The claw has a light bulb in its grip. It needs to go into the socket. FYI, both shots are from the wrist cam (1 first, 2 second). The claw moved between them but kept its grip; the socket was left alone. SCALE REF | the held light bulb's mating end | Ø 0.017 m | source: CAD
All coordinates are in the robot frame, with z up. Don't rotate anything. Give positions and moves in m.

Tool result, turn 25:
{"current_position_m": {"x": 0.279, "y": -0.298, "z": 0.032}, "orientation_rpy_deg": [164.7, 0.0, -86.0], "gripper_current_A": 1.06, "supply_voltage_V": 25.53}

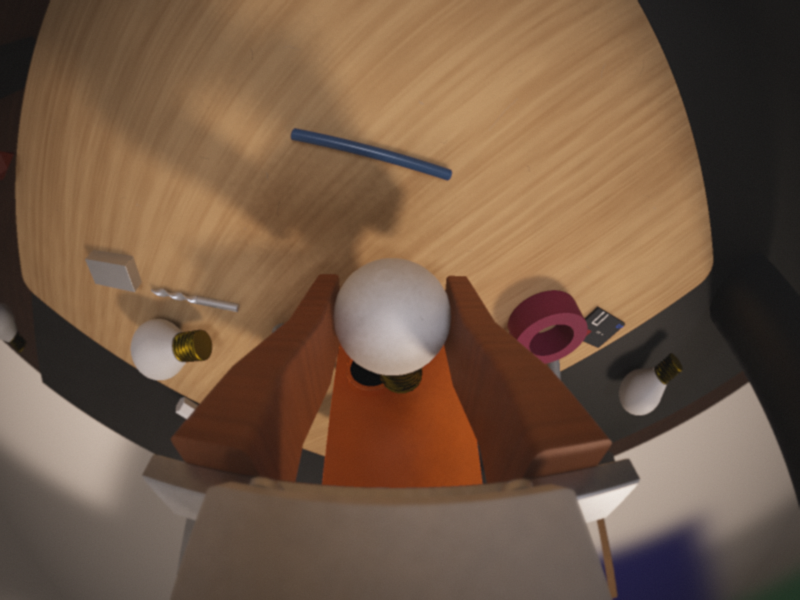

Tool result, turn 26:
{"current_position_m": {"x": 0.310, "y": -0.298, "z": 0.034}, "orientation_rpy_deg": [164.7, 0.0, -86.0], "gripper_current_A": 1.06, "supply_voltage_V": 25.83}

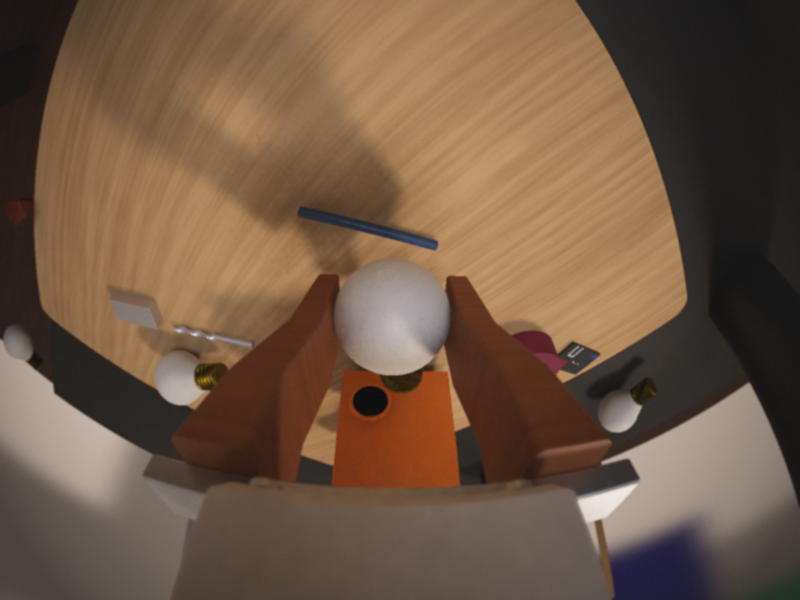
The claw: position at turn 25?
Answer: {"x": 0.279, "y": -0.298, "z": 0.032}
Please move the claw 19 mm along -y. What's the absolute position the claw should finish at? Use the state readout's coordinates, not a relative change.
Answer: {"x": 0.310, "y": -0.317, "z": 0.034}
